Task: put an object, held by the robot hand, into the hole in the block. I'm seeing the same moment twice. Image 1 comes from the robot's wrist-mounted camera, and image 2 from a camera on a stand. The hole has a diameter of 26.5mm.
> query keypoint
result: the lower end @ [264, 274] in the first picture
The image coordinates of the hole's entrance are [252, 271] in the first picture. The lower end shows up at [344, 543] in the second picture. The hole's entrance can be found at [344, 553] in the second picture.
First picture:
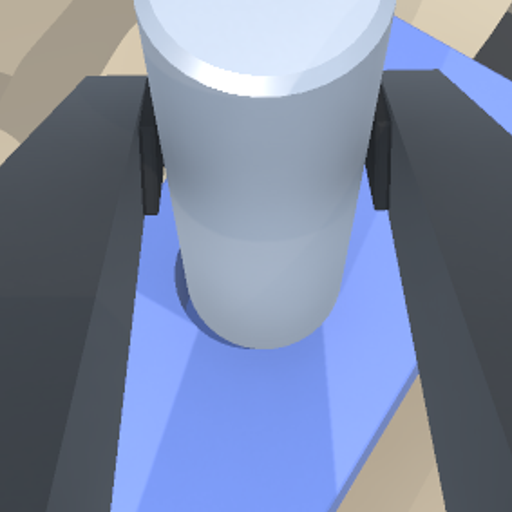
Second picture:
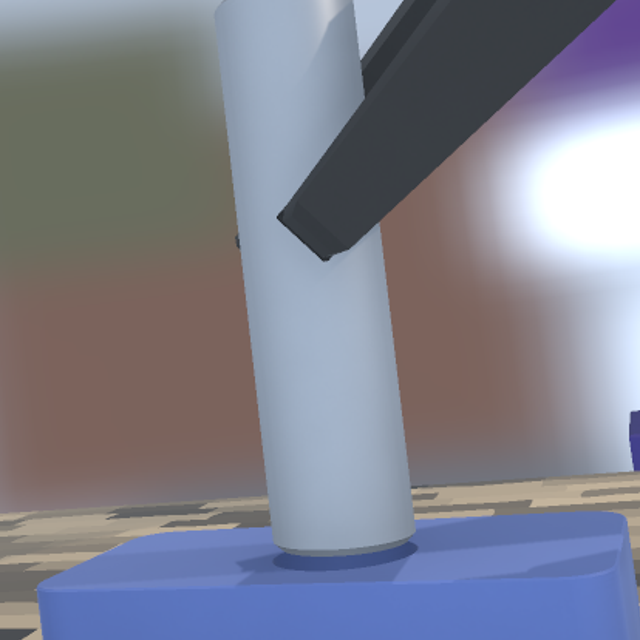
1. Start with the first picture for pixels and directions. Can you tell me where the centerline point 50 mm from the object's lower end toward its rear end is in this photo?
[264, 166]

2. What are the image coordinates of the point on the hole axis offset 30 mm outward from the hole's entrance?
[251, 209]

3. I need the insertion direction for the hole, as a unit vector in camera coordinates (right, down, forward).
[-0.01, 0.47, 0.88]

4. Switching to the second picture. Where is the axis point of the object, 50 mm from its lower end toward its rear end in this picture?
[313, 275]

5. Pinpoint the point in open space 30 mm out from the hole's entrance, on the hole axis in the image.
[322, 391]

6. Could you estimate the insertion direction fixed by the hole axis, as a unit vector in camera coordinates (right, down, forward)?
[0.13, 0.99, -0.04]

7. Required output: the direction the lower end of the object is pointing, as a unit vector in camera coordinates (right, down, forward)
[0.11, 0.99, -0.04]

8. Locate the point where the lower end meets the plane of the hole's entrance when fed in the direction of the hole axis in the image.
[345, 551]

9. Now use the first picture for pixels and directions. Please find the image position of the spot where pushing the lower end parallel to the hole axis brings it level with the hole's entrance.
[264, 276]

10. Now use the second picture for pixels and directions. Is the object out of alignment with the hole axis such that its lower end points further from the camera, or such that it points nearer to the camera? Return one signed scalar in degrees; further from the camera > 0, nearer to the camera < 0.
0

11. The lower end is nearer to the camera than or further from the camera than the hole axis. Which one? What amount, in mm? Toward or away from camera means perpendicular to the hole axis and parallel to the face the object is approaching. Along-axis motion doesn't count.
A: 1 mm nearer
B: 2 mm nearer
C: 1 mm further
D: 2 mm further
D

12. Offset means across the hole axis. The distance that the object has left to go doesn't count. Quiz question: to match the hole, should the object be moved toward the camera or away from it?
Toward it

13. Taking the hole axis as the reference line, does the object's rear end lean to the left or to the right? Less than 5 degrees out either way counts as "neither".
neither

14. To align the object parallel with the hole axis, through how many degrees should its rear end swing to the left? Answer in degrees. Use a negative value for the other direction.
+1

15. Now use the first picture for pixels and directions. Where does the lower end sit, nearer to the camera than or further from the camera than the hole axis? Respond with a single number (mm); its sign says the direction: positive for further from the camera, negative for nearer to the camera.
-1

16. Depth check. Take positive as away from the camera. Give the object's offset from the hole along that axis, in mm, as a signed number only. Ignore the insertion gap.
-1
